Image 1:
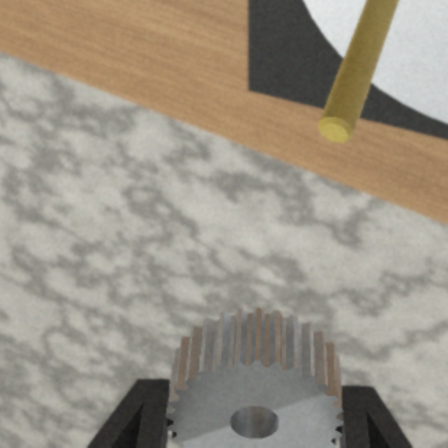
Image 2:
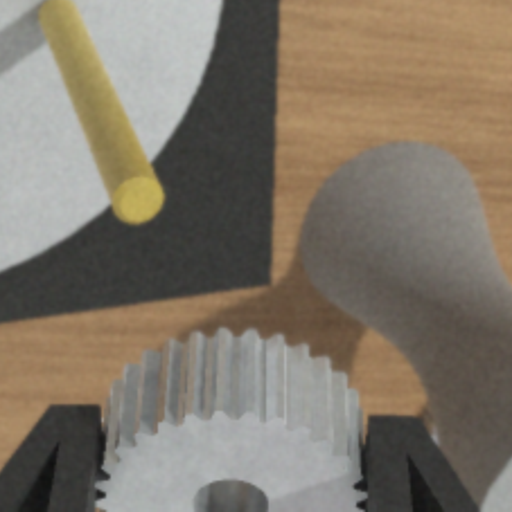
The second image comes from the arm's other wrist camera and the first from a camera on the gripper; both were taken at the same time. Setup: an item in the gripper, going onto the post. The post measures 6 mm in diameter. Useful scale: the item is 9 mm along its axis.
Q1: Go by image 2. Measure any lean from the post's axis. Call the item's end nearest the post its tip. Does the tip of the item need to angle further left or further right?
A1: Further left

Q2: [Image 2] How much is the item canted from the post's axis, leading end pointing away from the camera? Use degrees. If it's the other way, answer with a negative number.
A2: -7

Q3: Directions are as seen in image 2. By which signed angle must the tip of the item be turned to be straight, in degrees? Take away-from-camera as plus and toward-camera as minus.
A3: +7°

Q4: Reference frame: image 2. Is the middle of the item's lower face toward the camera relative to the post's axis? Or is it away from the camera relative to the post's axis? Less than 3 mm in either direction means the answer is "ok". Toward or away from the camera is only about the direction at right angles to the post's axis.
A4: ok
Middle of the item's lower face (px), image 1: (256, 368)
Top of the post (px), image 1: (334, 133)
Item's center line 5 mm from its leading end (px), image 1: (255, 398)
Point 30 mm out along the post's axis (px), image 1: (280, 282)
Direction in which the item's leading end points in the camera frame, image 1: [0.02, -0.50, 0.87]
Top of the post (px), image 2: (139, 203)
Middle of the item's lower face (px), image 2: (233, 419)
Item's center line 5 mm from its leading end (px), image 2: (231, 467)
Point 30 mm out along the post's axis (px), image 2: (204, 355)
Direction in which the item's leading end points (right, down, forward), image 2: [0.02, -0.50, 0.87]
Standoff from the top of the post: 42.6 mm
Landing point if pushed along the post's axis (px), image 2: (133, 188)
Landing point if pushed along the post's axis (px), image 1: (337, 142)

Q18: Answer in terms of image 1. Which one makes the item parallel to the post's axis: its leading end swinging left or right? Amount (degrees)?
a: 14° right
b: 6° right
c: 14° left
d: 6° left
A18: a
